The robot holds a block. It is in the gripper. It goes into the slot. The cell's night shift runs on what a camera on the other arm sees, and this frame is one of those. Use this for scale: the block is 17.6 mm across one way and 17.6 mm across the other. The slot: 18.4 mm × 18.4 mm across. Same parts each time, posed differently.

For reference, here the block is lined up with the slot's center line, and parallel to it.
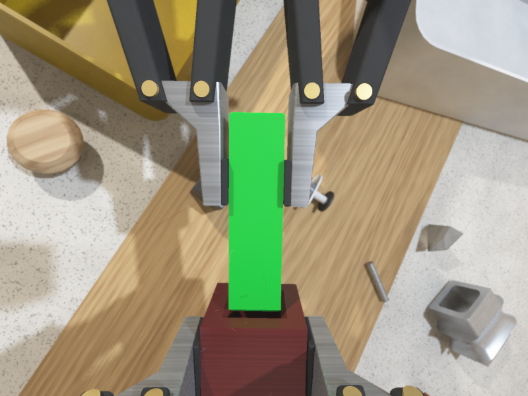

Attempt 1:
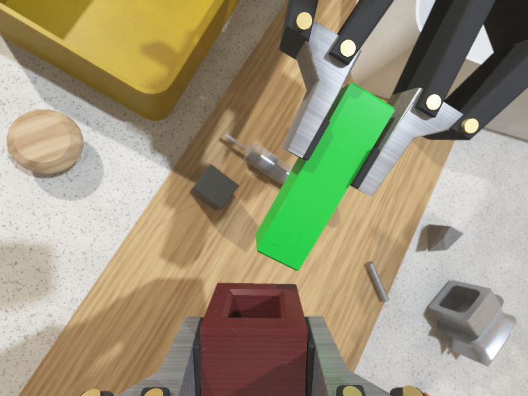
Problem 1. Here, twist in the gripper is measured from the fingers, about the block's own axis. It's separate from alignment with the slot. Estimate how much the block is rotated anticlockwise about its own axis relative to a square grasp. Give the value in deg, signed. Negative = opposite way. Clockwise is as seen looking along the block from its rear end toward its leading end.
0
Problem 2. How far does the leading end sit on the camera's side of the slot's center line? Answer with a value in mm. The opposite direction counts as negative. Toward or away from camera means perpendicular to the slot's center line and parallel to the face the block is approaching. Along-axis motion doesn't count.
-8.8
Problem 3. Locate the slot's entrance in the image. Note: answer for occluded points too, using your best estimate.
(255, 302)
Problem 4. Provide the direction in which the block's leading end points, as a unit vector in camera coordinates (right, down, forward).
[-0.48, 0.87, 0.16]

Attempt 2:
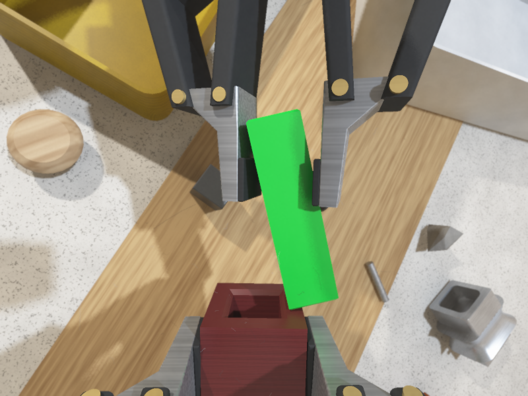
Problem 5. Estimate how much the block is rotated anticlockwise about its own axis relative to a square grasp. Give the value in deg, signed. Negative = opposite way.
19
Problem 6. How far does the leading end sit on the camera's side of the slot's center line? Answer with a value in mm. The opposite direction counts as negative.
-3.5
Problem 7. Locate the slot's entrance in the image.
(255, 302)
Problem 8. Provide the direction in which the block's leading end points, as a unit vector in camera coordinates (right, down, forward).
[0.22, 0.97, 0.14]

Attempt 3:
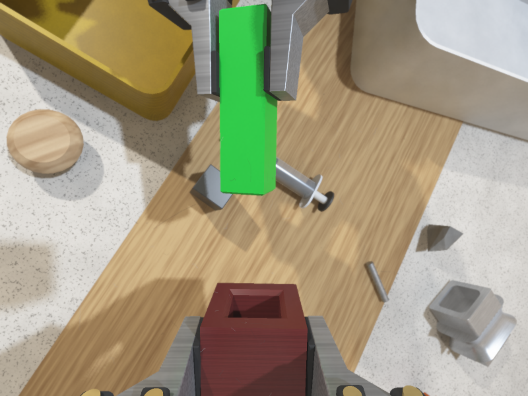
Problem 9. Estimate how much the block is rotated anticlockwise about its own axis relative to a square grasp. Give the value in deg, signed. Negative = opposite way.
0
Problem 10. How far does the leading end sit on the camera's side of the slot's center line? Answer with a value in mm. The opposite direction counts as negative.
-16.8
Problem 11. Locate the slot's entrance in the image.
(255, 302)
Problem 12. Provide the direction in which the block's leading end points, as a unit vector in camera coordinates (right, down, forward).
[-0.02, 0.99, 0.16]

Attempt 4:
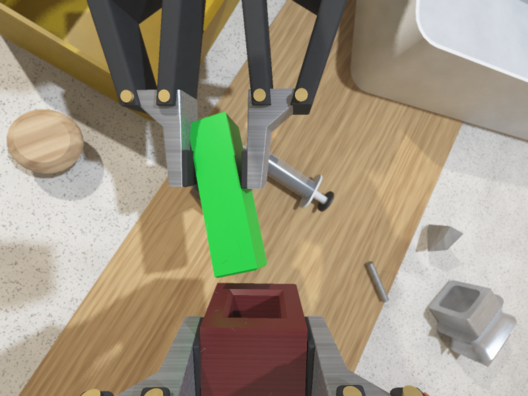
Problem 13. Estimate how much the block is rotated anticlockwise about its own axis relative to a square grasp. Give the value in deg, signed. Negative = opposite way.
-8
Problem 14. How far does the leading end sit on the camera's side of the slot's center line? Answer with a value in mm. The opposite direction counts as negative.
-13.3
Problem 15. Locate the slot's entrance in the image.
(255, 302)
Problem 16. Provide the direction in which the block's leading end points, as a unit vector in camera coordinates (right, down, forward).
[0.21, 0.96, -0.17]

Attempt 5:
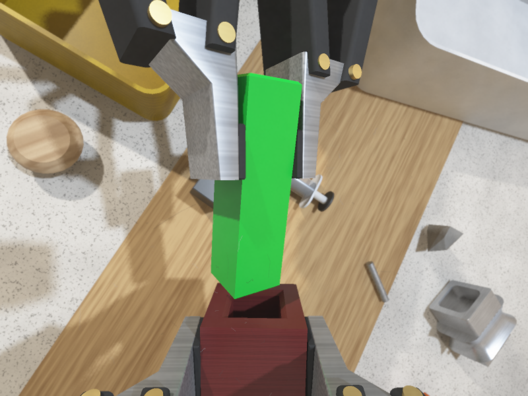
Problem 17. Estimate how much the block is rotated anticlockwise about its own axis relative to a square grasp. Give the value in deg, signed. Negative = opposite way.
0
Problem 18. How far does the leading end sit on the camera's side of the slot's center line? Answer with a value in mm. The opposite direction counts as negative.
4.4
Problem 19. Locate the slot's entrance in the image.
(255, 302)
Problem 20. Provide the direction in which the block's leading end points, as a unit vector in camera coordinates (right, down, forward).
[-0.08, 0.96, 0.26]

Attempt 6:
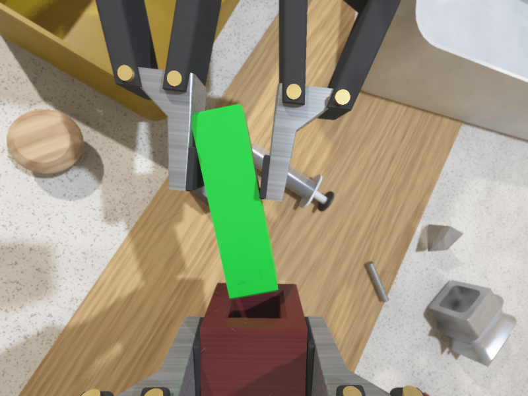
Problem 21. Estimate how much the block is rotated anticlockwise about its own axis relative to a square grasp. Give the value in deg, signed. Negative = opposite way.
0
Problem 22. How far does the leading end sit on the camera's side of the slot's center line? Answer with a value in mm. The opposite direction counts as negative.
-5.2
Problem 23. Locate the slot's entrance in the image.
(255, 302)
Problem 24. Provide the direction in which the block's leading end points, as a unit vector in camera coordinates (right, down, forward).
[0.19, 0.97, 0.13]

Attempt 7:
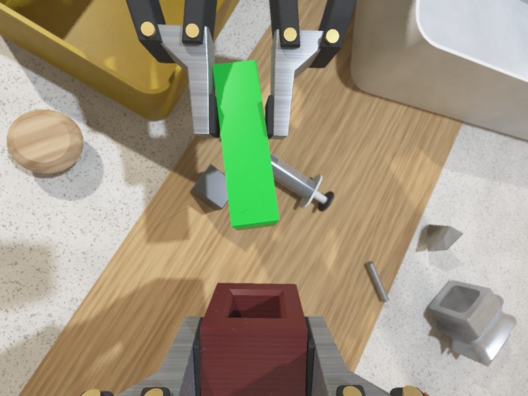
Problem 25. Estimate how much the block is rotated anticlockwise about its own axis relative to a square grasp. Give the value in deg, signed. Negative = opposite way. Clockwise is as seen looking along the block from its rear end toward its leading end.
-3
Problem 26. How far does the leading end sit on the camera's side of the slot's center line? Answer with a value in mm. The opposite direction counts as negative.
-9.8
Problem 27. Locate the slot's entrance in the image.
(255, 302)
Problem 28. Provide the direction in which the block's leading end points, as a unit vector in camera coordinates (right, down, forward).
[0.13, 0.98, -0.16]
